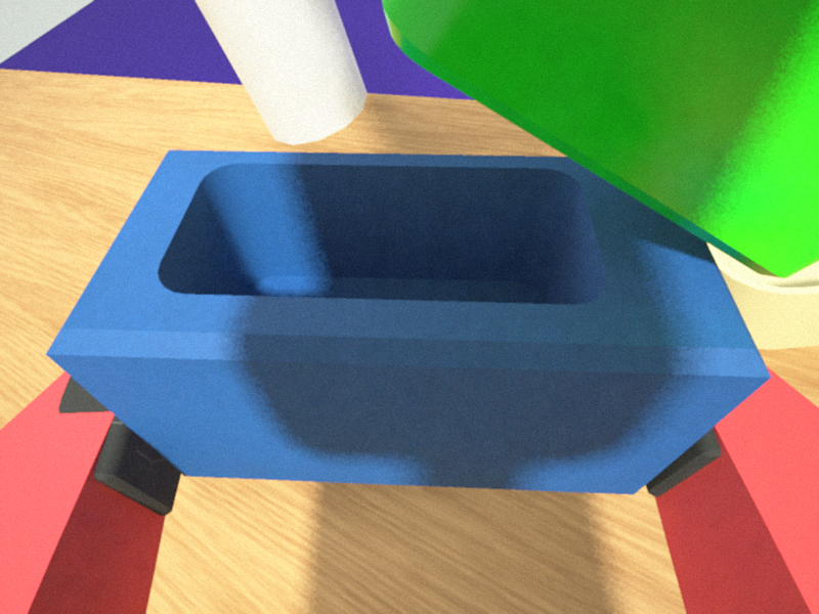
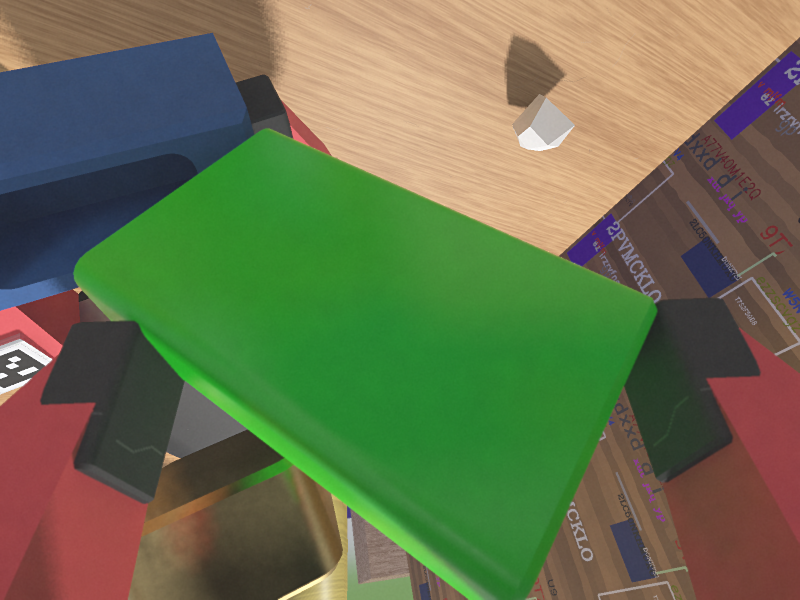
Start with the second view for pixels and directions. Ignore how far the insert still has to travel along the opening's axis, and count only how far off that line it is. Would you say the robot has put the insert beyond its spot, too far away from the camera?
No
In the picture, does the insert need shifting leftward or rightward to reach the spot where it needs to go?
It needs shifting leftward.
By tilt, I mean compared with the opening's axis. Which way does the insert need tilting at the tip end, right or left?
Right
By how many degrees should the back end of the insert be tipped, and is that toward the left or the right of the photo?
30°, toward the left.
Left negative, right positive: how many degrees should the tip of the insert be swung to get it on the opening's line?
30°
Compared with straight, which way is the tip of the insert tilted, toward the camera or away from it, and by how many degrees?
Away from the camera, 10°
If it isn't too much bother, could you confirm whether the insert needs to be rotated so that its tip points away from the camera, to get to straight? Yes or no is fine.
No
